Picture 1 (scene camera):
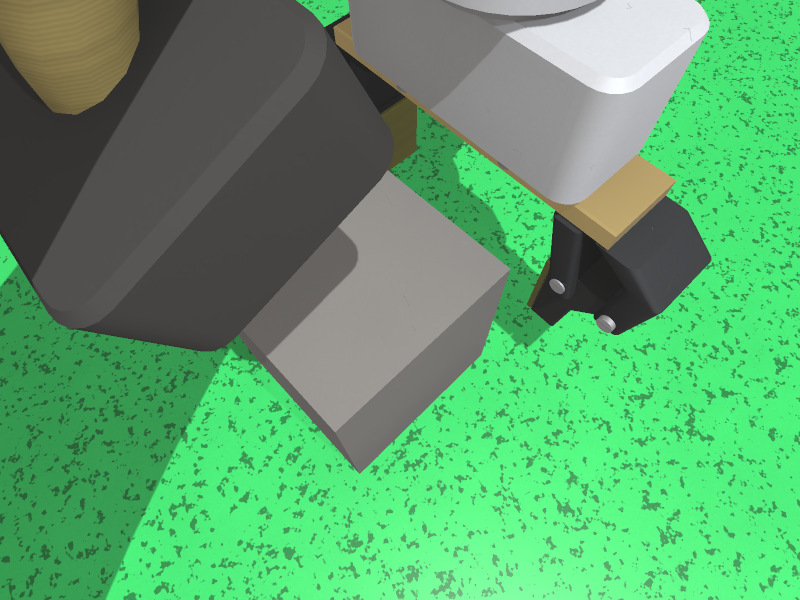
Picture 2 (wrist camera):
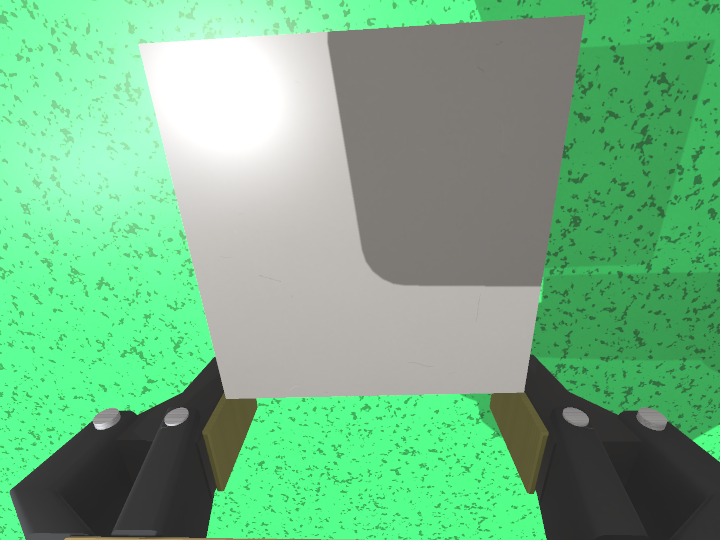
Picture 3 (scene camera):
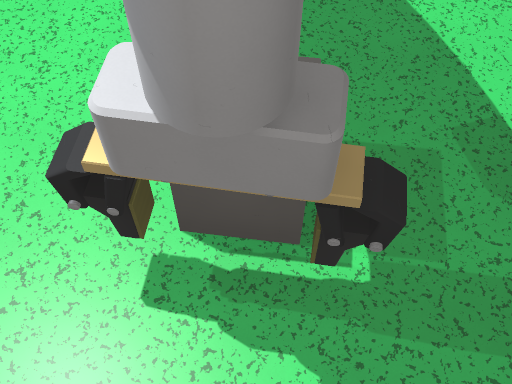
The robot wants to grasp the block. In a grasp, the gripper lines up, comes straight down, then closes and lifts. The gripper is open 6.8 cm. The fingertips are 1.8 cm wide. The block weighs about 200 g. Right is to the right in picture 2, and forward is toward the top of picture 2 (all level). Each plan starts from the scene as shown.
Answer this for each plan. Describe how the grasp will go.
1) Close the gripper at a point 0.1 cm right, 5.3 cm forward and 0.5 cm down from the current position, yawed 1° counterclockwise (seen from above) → It's held firmly, and lifts cleanly.
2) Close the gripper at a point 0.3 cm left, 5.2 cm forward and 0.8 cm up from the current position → It's held firmly, and lifts cleanly.
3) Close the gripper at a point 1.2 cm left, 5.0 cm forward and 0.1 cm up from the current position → A finger hits the block on the way in.
